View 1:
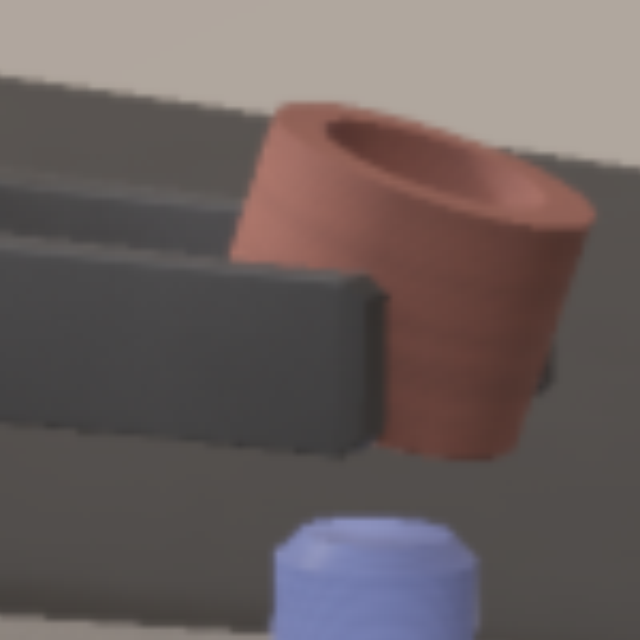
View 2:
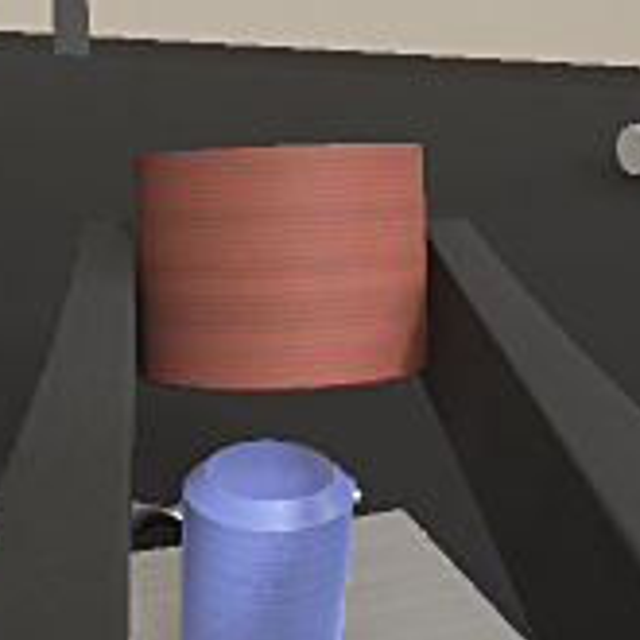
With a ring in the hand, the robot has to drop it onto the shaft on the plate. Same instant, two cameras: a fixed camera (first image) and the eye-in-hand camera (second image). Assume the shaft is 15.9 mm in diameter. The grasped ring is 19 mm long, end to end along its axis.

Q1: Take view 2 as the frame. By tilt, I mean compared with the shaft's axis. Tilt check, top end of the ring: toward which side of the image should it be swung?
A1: Right
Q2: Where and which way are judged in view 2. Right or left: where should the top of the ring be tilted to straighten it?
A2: right
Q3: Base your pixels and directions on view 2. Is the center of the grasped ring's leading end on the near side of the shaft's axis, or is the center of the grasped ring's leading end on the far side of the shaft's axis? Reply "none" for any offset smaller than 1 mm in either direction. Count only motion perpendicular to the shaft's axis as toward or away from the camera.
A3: near side
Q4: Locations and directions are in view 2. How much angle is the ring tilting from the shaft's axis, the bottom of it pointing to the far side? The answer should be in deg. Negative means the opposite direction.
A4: -17
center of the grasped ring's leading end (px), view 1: (359, 395)
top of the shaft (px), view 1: (376, 532)
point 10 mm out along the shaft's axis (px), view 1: (379, 406)
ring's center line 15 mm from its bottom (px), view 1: (418, 216)
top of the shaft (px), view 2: (270, 469)
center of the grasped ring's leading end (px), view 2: (282, 370)
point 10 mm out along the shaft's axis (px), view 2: (274, 372)
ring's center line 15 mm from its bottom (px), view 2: (277, 201)
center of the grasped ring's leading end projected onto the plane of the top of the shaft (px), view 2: (277, 477)
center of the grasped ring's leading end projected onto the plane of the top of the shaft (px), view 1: (356, 531)
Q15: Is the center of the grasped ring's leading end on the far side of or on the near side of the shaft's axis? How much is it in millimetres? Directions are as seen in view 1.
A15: far side, 0.2 mm
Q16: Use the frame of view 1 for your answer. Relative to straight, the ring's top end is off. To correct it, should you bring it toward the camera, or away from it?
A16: away
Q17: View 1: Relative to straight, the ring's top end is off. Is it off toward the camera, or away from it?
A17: toward
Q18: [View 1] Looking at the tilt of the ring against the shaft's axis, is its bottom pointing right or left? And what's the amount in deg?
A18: left, 16°
